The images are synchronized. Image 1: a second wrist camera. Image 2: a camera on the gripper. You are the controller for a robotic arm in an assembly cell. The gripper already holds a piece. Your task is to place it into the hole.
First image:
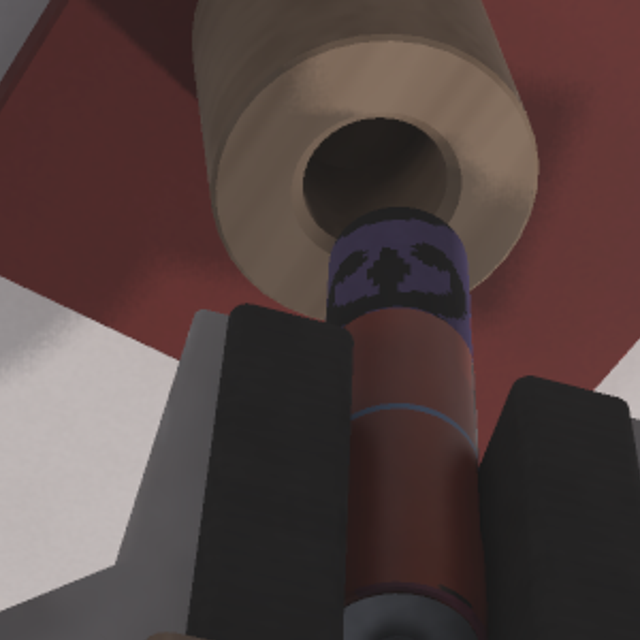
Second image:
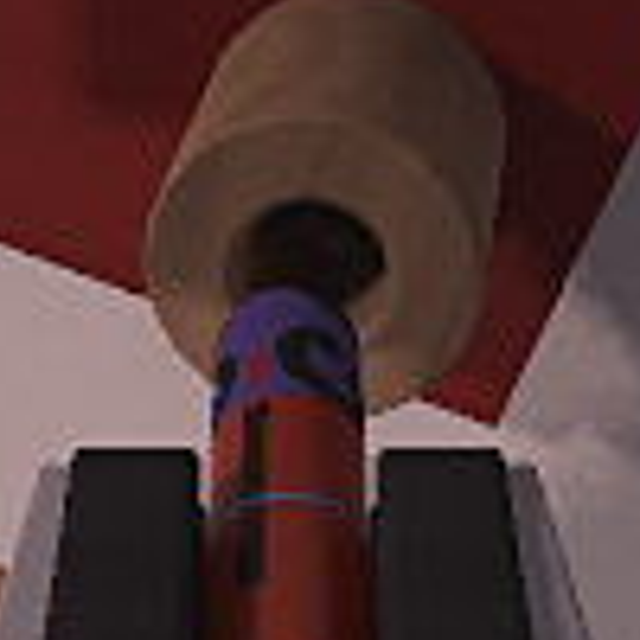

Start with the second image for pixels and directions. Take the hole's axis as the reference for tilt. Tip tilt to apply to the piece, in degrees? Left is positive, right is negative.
-8.2°
